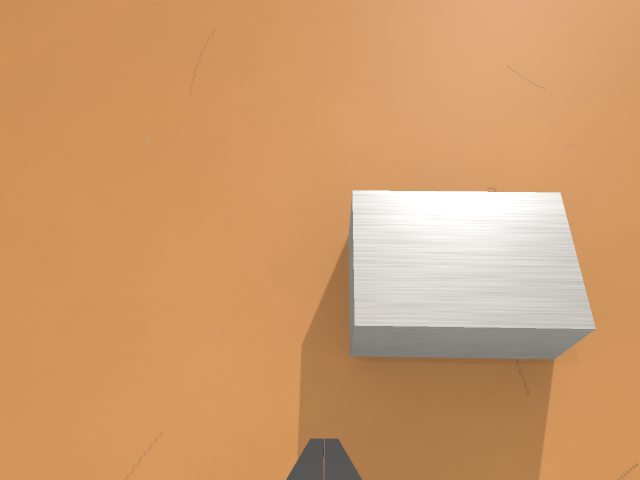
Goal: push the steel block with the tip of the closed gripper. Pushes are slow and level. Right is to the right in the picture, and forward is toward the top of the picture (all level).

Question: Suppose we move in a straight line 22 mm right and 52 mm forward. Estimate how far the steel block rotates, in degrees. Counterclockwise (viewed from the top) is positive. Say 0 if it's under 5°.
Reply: -40
